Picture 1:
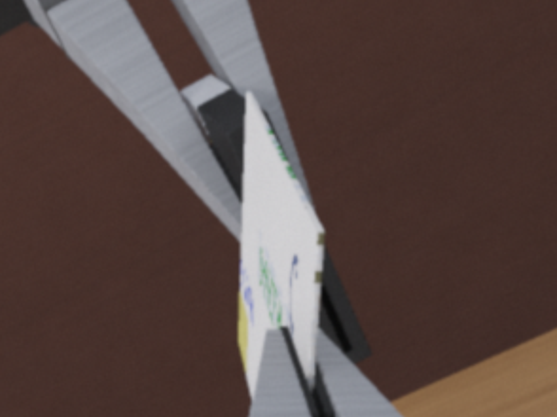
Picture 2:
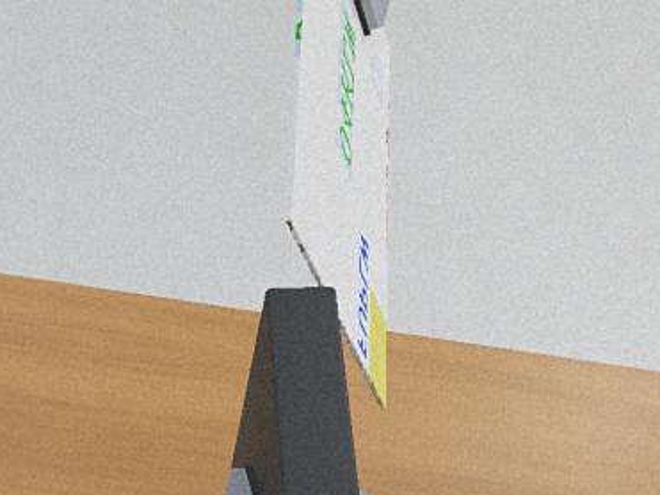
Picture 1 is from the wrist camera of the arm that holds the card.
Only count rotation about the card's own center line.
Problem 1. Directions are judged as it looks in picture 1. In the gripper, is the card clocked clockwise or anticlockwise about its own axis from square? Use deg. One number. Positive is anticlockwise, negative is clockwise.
0
